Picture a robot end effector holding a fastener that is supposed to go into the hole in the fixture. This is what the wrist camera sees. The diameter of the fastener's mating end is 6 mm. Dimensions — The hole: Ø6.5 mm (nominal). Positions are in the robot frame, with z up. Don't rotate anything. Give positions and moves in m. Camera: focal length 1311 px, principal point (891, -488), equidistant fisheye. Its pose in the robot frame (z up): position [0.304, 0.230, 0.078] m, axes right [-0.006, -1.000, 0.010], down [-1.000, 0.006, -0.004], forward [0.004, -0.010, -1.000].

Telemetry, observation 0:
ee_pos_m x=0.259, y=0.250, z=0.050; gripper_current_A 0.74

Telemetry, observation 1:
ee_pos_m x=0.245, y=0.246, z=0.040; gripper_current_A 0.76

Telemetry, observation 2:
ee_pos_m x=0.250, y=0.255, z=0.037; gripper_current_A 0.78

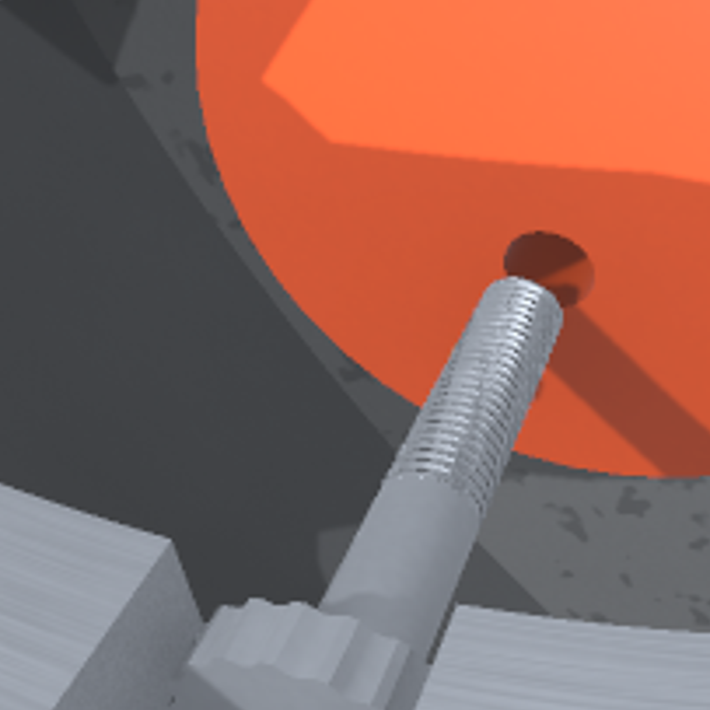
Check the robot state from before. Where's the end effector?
x=0.250, y=0.255, z=0.037

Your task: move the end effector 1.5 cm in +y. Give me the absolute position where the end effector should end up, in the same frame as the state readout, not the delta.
x=0.250, y=0.270, z=0.037
